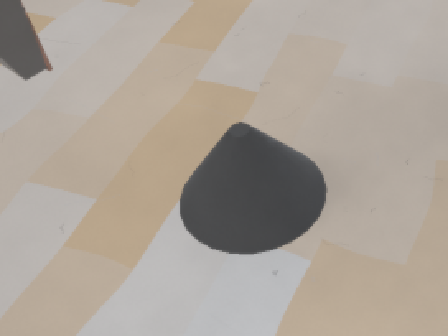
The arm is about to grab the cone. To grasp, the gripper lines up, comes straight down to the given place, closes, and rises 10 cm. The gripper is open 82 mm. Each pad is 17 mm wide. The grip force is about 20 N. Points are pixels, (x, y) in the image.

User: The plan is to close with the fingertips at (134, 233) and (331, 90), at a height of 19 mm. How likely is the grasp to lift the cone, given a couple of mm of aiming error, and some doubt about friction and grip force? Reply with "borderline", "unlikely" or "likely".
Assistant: borderline
